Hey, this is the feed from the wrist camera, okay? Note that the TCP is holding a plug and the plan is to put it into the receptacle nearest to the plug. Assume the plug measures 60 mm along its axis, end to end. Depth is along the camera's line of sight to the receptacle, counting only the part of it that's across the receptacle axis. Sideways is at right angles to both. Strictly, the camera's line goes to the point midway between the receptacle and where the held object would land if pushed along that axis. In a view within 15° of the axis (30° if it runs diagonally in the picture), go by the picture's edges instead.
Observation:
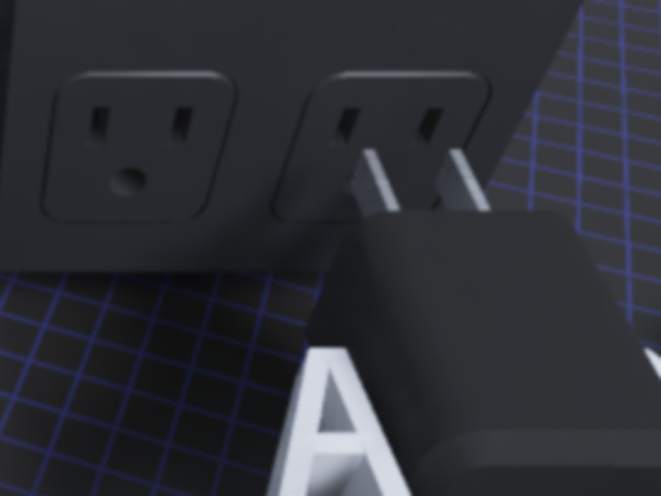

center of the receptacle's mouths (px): [375, 153]
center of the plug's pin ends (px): [391, 191]
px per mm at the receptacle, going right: 7.0
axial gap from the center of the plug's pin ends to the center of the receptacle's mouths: 9.0 mm
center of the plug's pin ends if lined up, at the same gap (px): [391, 191]
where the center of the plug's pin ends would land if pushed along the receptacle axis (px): [375, 153]
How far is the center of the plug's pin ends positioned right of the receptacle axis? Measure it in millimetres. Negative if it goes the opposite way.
0.0
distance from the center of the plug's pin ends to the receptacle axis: 0.0 mm
